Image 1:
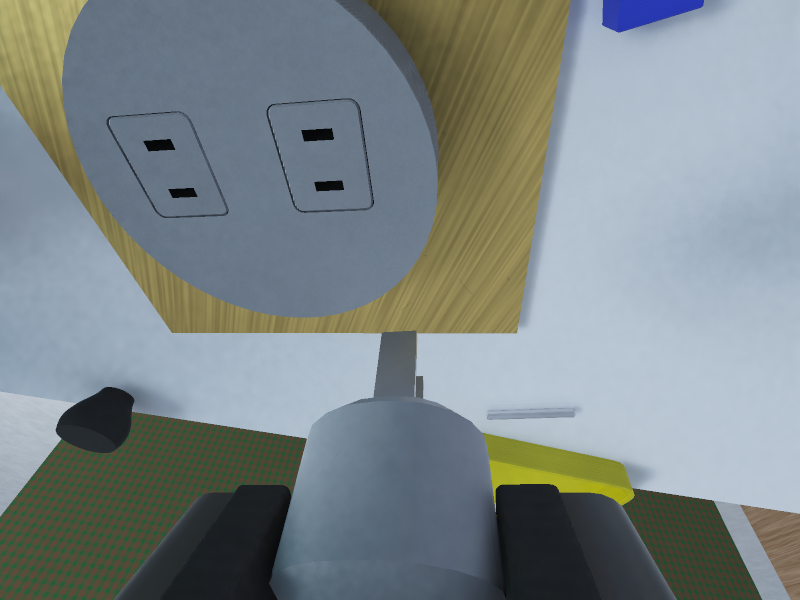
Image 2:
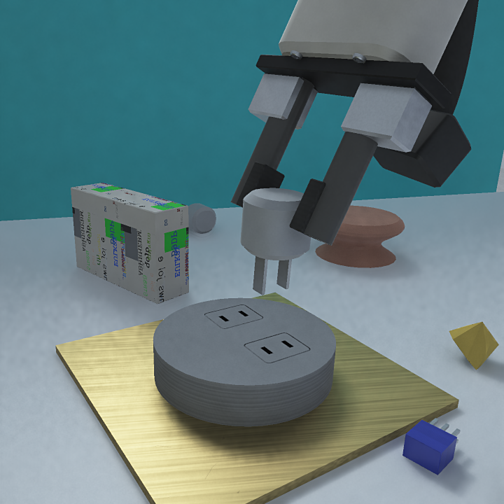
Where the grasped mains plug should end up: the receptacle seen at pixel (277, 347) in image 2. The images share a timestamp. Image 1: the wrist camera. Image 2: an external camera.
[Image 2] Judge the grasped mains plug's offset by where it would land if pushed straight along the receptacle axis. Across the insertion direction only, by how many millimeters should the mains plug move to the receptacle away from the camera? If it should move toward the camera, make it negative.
+30.1 mm

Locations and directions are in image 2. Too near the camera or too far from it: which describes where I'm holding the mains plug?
Too near the camera.

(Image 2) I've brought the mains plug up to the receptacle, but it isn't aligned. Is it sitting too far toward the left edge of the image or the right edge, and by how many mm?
The left edge, 4.2 mm

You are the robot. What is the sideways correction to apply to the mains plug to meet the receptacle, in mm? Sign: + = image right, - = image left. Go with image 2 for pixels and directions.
+4.2 mm

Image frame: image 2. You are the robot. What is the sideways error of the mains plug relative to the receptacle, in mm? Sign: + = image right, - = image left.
-4.2 mm

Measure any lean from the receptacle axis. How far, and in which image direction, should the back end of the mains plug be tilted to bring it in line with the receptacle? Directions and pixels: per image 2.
2° to the left

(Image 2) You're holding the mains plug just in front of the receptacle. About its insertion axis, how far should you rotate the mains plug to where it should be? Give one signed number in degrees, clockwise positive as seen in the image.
+3°
